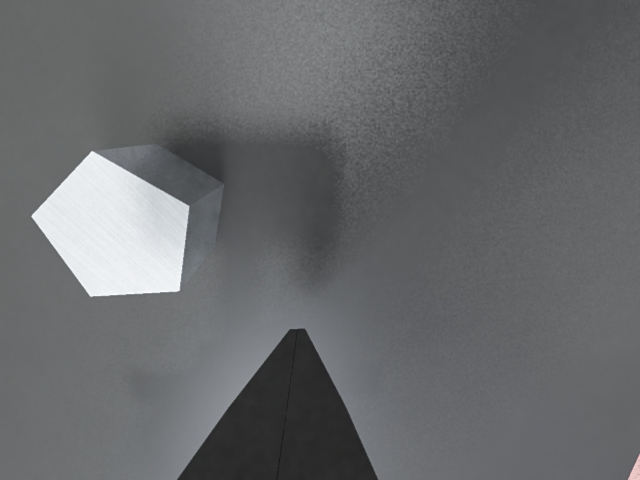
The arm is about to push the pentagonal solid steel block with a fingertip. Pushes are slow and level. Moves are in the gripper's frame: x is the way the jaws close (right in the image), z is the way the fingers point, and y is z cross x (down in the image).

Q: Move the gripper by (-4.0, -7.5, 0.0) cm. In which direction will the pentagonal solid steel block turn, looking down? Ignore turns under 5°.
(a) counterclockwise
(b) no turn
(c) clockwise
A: a

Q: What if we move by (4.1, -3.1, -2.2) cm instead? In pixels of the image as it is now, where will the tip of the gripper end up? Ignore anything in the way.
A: (407, 304)
